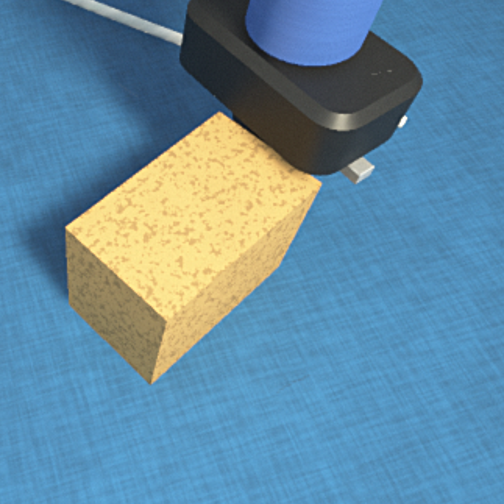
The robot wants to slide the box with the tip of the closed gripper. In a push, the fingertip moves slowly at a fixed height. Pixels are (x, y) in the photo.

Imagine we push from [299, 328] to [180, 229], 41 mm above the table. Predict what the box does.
It slides along with almost no turn.
